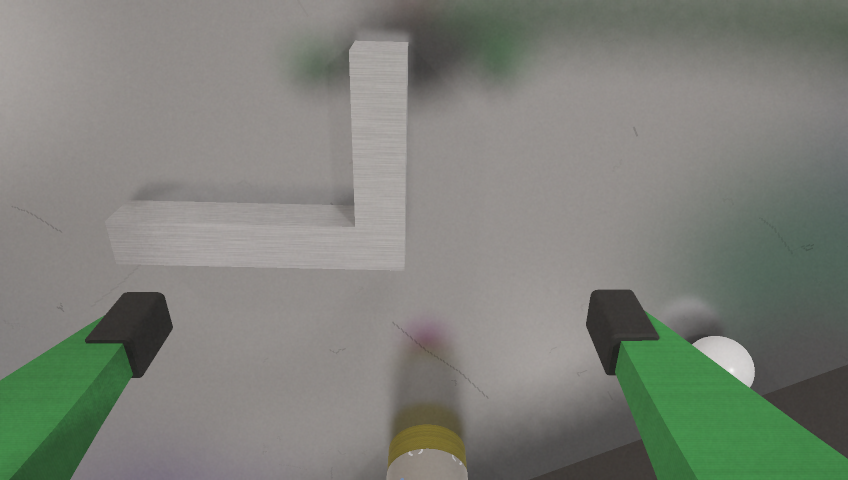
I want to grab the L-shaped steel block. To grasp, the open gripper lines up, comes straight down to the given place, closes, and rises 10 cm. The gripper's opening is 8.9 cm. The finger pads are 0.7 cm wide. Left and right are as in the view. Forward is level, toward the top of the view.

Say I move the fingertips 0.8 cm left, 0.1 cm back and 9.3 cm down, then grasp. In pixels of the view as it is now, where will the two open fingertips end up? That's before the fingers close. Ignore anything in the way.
(251, 161) and (500, 160)

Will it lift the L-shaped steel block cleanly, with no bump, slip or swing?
Yes

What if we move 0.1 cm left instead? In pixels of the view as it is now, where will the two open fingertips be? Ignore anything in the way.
(165, 310) and (582, 308)

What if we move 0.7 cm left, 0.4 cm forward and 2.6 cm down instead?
(180, 235) and (536, 233)

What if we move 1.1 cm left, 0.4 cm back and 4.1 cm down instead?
(190, 237) and (507, 235)

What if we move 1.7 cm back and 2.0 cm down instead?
(214, 319) and (558, 318)

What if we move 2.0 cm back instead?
(188, 381) and (575, 379)

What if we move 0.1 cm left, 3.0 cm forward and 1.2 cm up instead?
(97, 209) and (624, 206)
